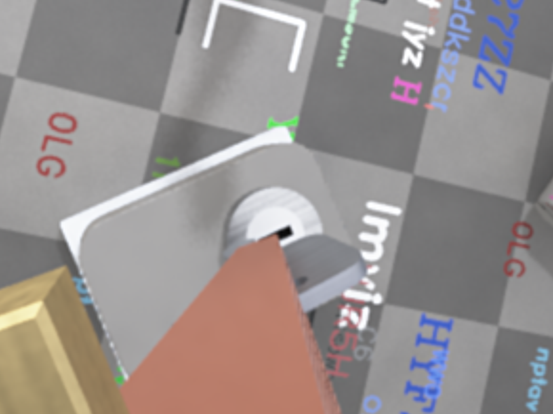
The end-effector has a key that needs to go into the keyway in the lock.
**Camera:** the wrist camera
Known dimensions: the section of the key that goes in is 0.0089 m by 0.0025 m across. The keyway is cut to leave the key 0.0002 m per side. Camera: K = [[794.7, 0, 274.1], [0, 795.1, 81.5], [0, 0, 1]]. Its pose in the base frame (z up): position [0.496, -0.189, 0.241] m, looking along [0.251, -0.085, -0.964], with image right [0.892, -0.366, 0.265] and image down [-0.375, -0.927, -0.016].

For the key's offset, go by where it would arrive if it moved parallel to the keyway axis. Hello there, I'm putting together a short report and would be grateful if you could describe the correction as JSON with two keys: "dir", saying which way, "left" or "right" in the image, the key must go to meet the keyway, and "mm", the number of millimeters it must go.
{"dir": "right", "mm": 11.3}
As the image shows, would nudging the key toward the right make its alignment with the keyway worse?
No
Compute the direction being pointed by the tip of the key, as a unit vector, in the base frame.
[-0.07, 0.05, -1.00]
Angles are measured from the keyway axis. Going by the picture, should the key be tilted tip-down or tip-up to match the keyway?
tip-down
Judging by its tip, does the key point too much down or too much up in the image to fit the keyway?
up
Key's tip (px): [236, 247]
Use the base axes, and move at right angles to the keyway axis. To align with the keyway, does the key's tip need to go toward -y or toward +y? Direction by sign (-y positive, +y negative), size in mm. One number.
3.0
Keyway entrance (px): [275, 237]
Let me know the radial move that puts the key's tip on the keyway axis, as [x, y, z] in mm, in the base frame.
[11.0, -3.0, 0.3]
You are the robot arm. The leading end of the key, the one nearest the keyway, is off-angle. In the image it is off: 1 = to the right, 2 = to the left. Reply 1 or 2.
2
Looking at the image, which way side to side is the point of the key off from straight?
Left
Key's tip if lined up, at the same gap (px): [282, 239]
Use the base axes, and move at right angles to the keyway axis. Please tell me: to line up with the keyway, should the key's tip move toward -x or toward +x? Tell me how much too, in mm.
11.0 mm +x
